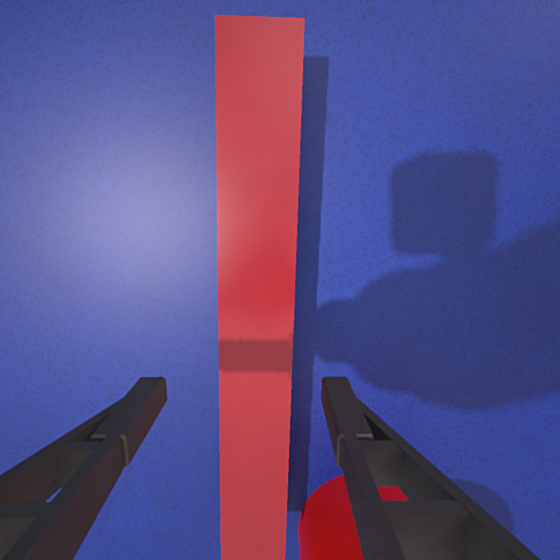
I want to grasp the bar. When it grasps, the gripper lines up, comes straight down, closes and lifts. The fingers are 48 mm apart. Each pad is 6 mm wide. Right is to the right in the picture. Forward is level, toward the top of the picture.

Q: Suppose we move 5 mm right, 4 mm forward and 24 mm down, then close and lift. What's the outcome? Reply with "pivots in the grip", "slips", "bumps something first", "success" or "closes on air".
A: closes on air

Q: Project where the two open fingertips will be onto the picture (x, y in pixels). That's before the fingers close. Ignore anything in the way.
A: (201, 346) and (327, 347)

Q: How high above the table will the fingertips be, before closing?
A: 32 mm

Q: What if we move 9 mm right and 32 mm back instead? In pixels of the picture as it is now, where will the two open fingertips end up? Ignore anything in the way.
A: (200, 478) and (345, 477)

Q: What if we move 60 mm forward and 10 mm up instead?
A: (137, 188) and (332, 189)

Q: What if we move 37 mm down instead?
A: (196, 343) and (309, 343)
